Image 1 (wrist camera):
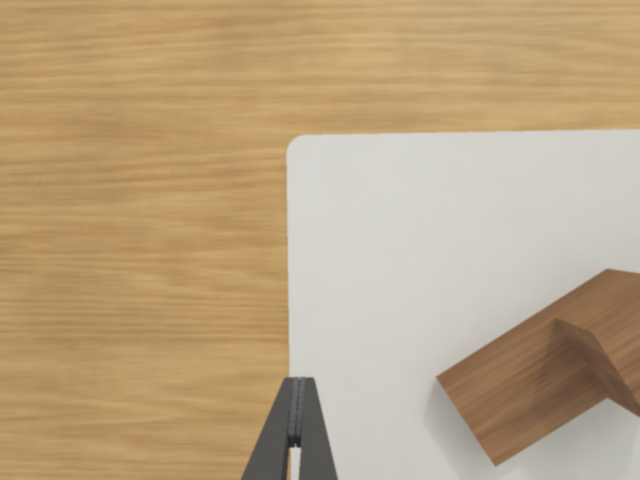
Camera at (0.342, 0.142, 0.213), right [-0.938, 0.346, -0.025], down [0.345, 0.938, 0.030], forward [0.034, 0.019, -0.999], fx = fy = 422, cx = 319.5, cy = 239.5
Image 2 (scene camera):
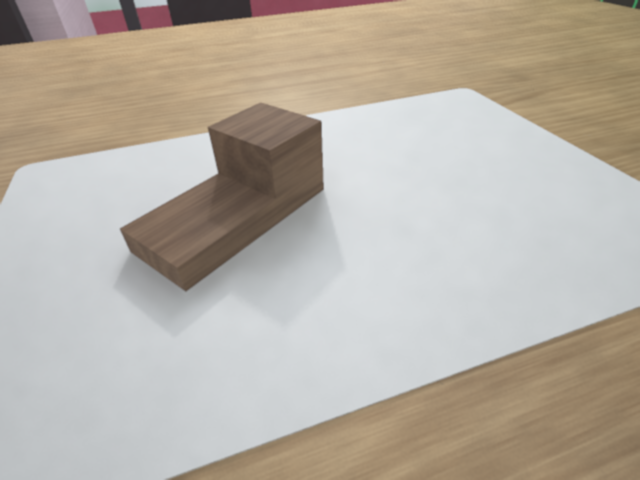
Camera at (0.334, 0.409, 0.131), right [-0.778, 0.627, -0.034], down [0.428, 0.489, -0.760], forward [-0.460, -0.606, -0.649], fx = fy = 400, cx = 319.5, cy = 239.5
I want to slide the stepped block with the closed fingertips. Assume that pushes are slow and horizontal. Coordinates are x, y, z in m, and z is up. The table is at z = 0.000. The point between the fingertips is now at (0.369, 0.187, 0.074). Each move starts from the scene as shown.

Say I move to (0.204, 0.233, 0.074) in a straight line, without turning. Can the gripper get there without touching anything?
Yes

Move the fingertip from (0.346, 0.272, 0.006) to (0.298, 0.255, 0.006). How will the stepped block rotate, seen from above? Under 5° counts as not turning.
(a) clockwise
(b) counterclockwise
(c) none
c

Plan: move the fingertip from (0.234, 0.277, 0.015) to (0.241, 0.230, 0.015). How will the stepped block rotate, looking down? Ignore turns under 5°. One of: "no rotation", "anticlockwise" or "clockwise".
anticlockwise
